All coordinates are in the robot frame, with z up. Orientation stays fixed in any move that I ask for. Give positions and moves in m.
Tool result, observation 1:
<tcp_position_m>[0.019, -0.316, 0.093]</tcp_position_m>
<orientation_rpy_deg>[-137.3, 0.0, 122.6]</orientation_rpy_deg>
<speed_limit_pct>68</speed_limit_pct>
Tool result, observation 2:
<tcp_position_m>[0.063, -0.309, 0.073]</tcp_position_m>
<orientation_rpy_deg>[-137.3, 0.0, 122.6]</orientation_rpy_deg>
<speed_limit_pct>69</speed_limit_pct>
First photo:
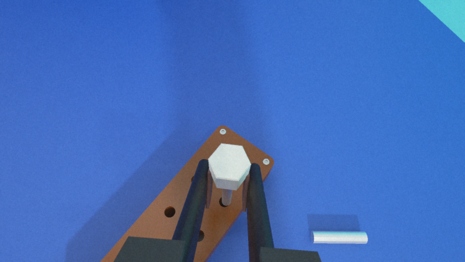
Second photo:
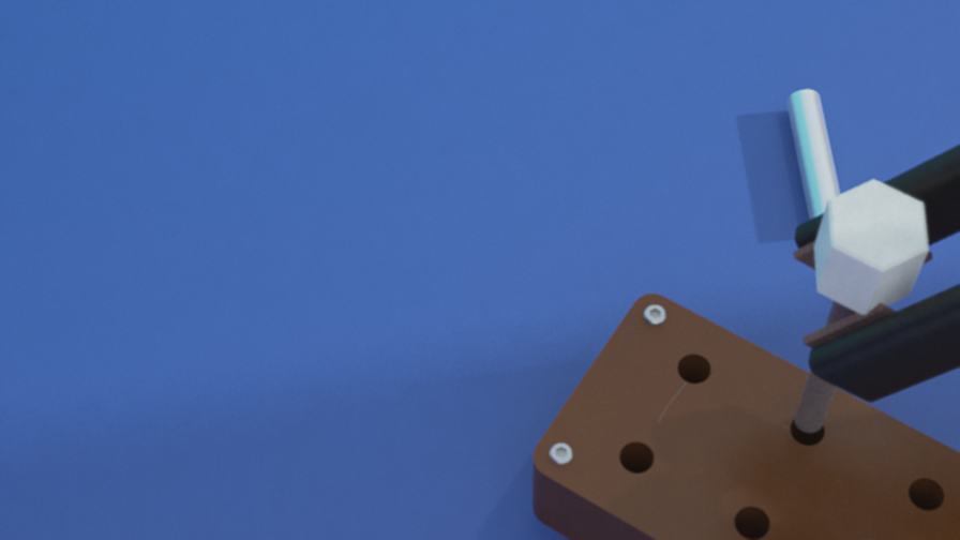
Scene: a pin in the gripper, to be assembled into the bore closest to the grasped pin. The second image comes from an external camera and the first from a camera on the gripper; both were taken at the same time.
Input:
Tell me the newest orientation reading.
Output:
[-137.3, 0.0, 122.6]
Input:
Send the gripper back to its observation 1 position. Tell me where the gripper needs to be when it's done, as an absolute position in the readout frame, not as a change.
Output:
[0.019, -0.316, 0.093]
